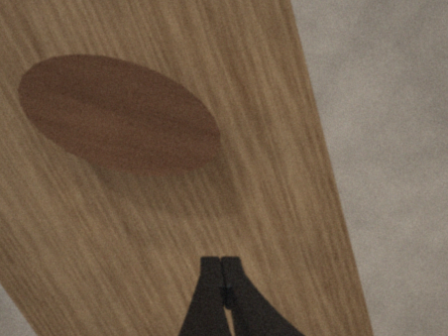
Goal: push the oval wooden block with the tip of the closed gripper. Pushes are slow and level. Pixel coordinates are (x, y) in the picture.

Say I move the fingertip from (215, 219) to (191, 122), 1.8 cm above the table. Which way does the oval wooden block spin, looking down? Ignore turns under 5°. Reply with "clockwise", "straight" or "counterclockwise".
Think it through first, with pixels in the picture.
In the picture, it goes mostly up.
The center of mass is at (127, 118).
The push's line passes right of the center of mass.
Pushing up, right of the center of mass, turns it counterclockwise.
Answer: counterclockwise
